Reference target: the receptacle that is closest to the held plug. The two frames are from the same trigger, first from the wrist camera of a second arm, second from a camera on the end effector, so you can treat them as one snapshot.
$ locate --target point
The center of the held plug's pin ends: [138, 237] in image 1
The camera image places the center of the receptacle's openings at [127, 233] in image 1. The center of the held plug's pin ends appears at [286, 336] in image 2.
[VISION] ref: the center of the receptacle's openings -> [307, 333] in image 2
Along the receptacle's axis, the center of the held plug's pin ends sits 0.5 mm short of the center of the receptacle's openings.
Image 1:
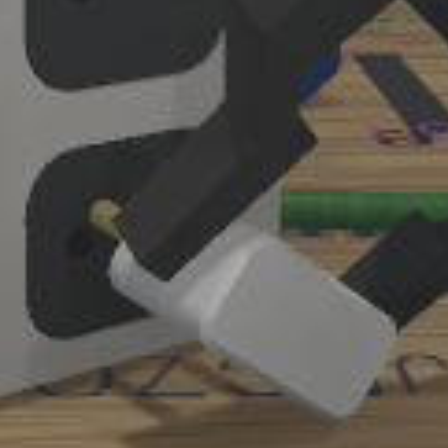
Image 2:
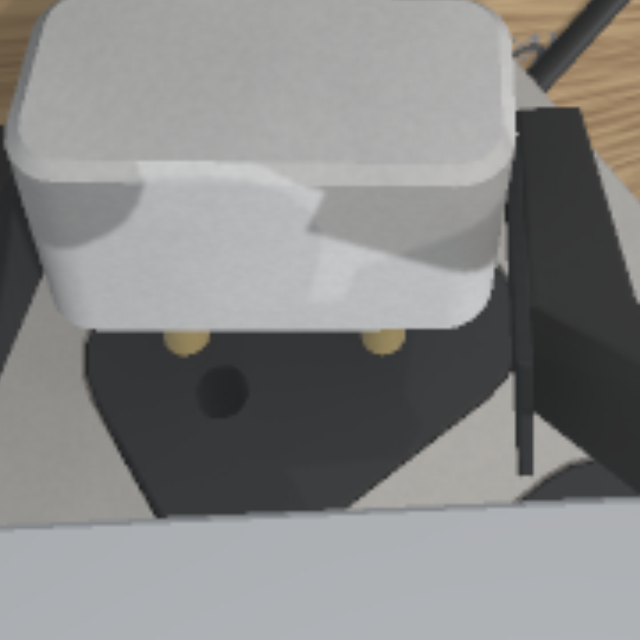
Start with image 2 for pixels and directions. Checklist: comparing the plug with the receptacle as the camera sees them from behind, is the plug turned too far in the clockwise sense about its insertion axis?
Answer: Yes

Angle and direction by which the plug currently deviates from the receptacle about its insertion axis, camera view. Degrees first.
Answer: 36° clockwise

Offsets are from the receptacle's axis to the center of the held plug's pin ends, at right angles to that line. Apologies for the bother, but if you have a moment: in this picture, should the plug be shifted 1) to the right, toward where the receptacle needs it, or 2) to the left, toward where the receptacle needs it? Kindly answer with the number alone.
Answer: 1

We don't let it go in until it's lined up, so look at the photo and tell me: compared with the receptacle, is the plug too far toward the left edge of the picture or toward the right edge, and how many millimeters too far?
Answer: Toward the left edge, 2.0 mm

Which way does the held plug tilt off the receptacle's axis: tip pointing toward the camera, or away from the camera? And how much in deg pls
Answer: toward, 4°

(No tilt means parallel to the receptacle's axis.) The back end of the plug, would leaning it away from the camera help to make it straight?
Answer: No

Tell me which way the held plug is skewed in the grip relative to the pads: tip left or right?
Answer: left

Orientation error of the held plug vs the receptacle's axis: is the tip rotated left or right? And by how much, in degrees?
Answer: left, 2°

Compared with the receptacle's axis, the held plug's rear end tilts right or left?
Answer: right
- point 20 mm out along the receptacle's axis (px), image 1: [208, 268]
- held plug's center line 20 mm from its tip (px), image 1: [212, 279]
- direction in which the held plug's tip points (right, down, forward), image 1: [-0.57, -0.34, 0.74]
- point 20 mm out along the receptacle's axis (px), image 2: [296, 245]
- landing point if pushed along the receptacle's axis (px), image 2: [286, 338]
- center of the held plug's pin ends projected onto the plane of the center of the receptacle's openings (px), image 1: [136, 236]
